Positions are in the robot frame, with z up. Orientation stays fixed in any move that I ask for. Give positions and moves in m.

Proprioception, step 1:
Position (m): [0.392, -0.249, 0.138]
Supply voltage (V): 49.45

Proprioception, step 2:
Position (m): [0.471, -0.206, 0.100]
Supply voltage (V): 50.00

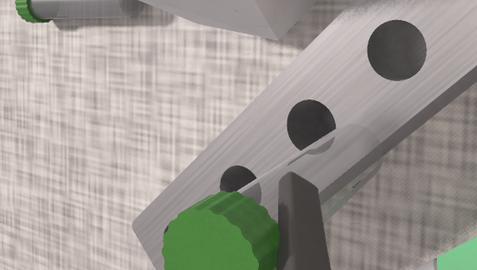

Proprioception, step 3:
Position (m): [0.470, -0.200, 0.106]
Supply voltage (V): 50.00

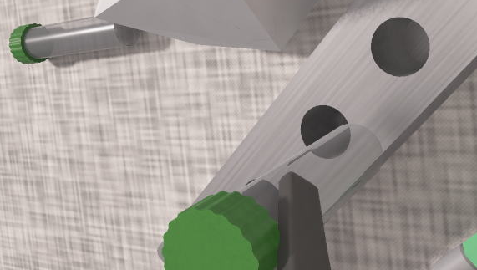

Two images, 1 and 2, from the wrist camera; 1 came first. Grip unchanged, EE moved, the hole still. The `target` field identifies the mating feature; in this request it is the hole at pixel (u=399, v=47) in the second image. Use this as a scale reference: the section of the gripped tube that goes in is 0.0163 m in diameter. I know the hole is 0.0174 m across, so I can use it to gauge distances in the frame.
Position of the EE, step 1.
[0.392, -0.249, 0.138]
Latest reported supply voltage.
50.00 V
